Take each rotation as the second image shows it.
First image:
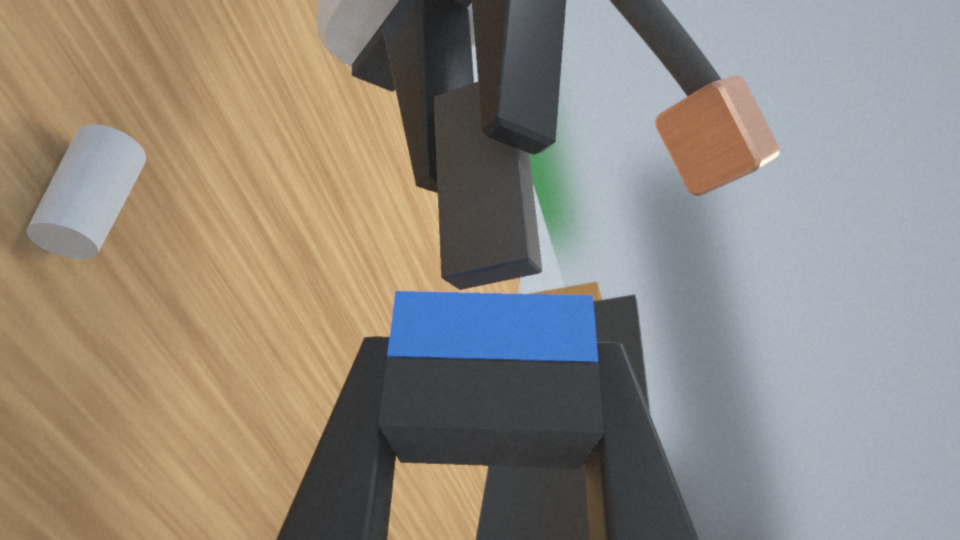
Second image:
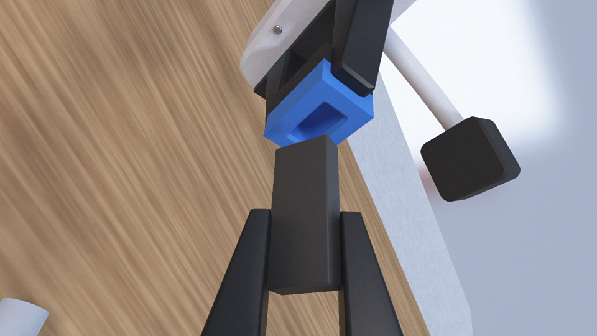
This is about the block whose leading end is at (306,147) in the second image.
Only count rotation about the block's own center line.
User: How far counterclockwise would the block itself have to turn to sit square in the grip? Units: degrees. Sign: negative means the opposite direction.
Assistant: -29

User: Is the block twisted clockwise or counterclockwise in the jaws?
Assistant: counterclockwise
